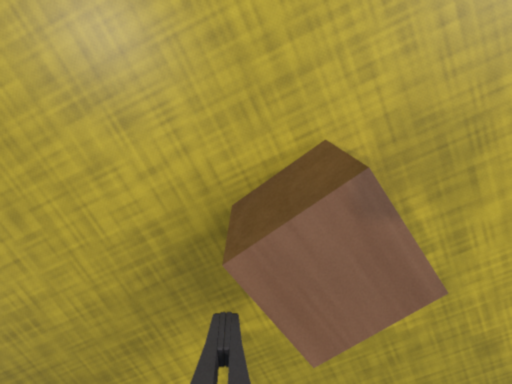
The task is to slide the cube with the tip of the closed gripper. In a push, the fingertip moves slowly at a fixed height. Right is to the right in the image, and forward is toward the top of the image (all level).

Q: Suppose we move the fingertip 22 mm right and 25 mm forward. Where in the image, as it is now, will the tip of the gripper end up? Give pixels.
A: (282, 267)

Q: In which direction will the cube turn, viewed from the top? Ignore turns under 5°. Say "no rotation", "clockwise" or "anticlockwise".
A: clockwise

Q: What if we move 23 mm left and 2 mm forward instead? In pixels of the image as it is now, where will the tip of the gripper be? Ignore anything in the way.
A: (169, 316)

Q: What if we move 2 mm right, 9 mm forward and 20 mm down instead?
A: (232, 274)

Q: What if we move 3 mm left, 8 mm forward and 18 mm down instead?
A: (223, 279)

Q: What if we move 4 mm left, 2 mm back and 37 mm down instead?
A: (225, 273)
